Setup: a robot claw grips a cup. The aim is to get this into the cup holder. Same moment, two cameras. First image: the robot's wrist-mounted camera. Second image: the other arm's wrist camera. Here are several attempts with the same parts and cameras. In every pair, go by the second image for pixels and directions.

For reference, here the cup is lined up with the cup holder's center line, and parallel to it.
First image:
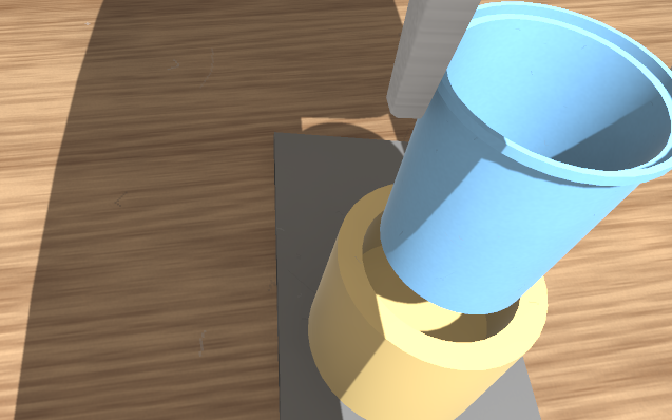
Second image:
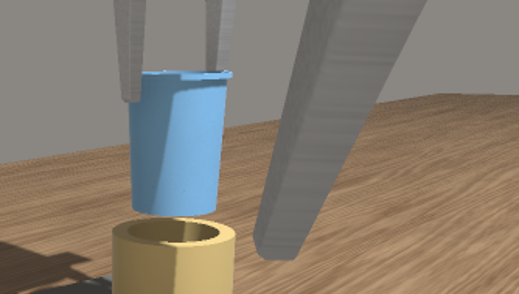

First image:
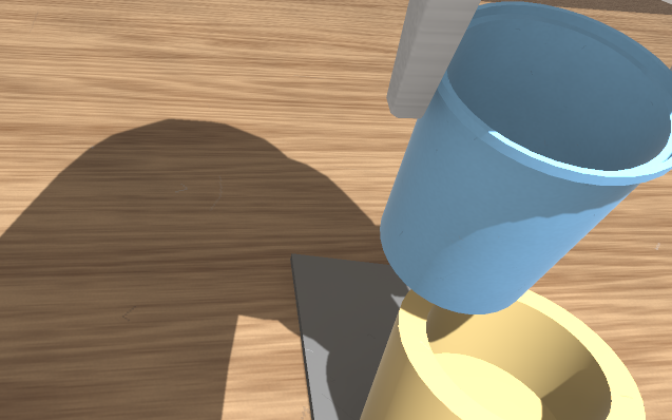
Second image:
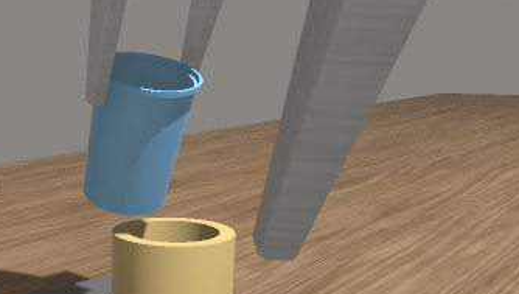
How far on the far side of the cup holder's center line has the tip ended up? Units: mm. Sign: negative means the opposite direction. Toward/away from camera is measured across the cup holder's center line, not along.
4.8
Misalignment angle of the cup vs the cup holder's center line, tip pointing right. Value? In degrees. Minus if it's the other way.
-10
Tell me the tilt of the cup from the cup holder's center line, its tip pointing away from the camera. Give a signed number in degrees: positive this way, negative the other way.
17
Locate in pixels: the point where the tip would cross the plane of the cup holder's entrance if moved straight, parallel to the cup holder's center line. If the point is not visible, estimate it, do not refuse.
[122, 227]

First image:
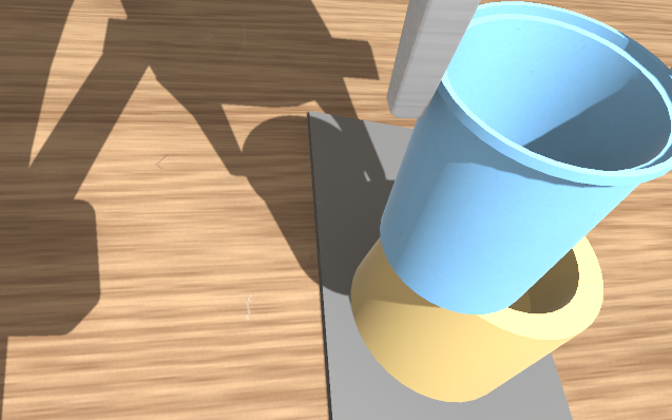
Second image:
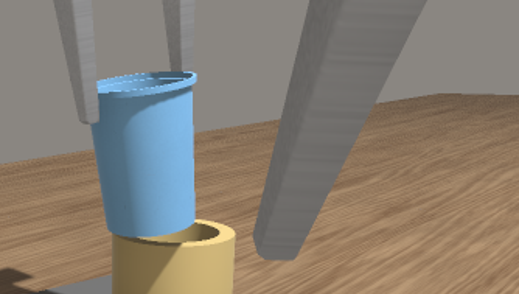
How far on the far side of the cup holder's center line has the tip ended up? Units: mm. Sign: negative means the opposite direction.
-18.9
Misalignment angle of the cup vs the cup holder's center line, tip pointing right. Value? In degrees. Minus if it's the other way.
6
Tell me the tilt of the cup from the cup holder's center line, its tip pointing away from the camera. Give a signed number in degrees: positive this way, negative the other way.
6
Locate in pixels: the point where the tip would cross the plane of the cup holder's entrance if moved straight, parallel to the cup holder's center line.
[150, 242]

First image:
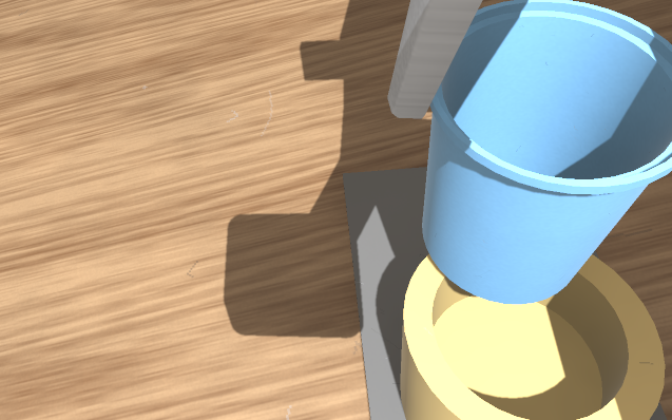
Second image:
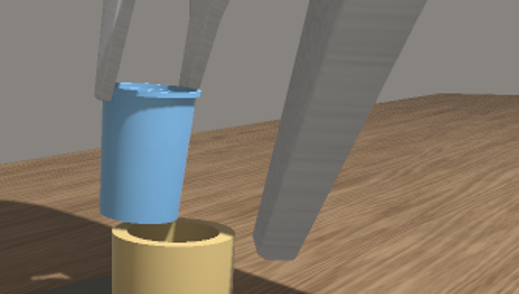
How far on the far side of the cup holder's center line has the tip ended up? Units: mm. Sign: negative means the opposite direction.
14.1
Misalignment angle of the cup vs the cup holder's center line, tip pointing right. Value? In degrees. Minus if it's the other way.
-4
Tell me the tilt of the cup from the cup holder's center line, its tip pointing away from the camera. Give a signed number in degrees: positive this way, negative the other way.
2
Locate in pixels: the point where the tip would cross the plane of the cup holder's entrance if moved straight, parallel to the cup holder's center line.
[138, 222]
